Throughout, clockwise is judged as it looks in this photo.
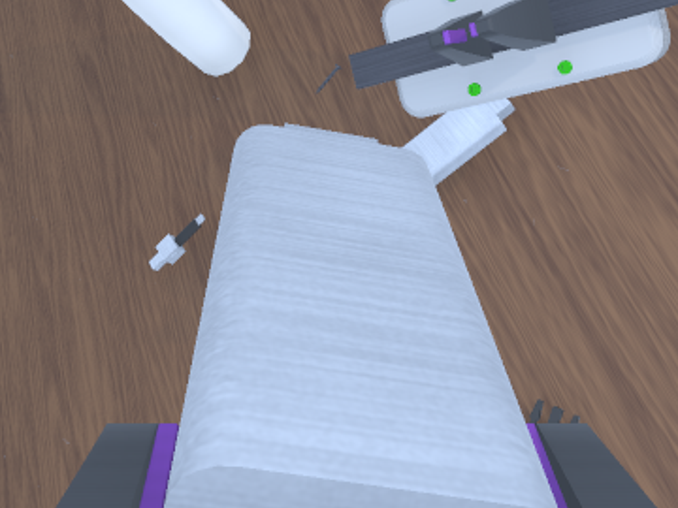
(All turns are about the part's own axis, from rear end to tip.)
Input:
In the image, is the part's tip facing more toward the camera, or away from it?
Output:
away
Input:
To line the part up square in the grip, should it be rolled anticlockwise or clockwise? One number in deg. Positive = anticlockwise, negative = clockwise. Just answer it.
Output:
+10.6
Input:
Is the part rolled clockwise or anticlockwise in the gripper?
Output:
clockwise
